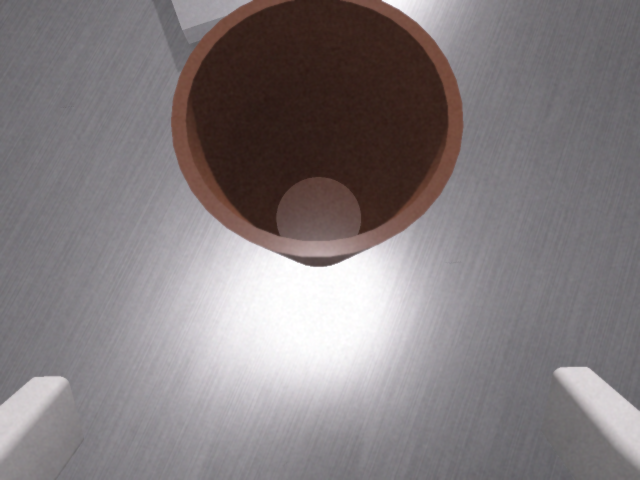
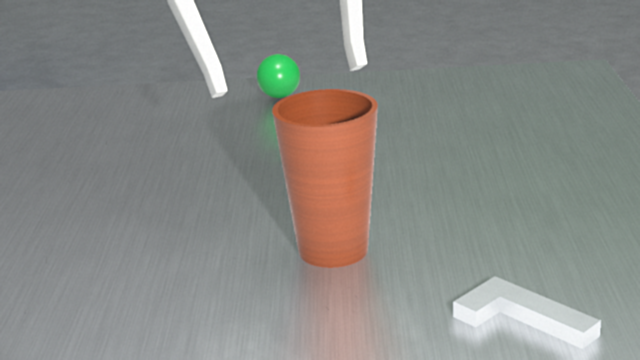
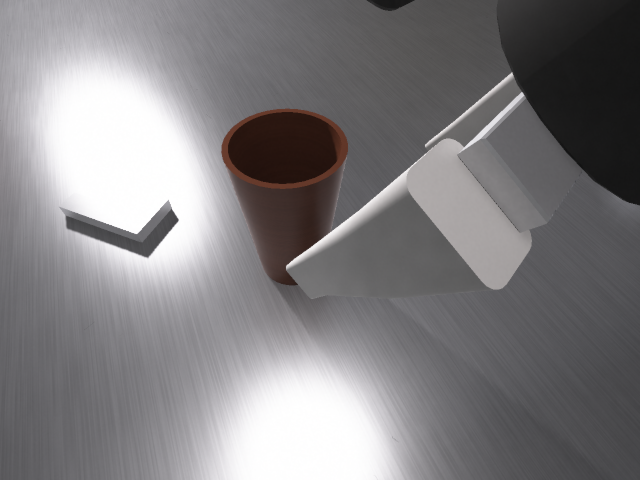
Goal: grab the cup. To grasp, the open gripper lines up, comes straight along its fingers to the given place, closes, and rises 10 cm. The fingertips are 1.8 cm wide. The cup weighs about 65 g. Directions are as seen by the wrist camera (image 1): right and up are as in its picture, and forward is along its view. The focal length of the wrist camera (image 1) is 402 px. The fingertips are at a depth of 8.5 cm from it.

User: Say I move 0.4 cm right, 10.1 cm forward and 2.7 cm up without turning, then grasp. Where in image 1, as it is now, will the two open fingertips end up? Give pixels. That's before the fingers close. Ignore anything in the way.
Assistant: (217, 259) and (431, 255)

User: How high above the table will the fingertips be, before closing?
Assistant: 1.1 cm

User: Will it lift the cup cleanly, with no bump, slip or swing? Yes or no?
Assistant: No
